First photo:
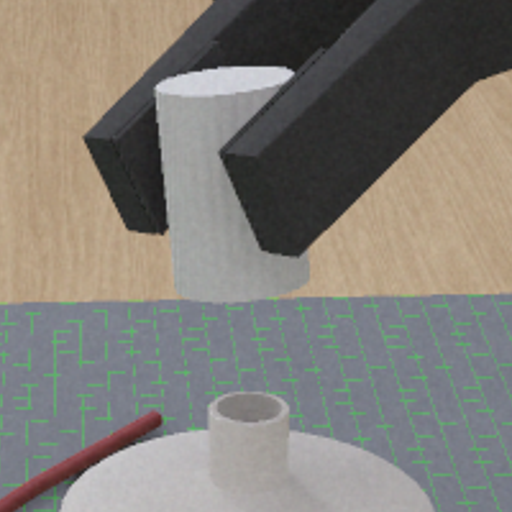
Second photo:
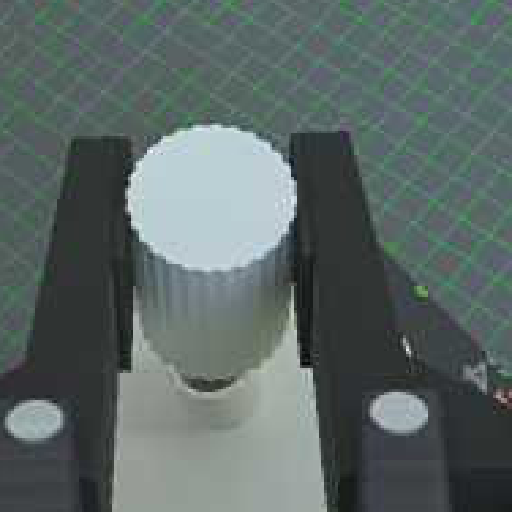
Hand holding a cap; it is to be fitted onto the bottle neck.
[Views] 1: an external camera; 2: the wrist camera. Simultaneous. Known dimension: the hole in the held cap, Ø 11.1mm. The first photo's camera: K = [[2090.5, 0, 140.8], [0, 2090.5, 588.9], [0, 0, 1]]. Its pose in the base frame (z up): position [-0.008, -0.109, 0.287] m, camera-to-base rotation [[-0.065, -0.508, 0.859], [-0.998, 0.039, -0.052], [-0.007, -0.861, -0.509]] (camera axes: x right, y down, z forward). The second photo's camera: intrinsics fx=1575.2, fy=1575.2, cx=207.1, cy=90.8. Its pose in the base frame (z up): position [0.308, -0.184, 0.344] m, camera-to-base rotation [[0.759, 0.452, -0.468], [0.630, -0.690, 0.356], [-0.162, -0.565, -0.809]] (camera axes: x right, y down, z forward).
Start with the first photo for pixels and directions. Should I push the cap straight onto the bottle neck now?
Not yet. Tilt the cap's top 6° to the right and 6° toward the viewer, pivoting on its bottom. Move the cap 0.0012 m to the right and 0.0032 m toward the viewer. Then guide it straight on.
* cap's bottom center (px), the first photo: [242, 282]
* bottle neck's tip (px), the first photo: [249, 407]
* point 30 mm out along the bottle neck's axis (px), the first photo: [254, 182]
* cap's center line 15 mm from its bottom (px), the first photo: [232, 164]
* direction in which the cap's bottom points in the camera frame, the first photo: [0.10, 0.91, 0.41]
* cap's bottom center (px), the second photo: [214, 310]
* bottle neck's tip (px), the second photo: [210, 360]
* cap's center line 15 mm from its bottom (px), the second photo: [212, 245]
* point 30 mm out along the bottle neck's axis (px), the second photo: [164, 239]
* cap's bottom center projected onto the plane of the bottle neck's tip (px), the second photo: [235, 369]
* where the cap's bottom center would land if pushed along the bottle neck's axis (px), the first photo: [240, 396]
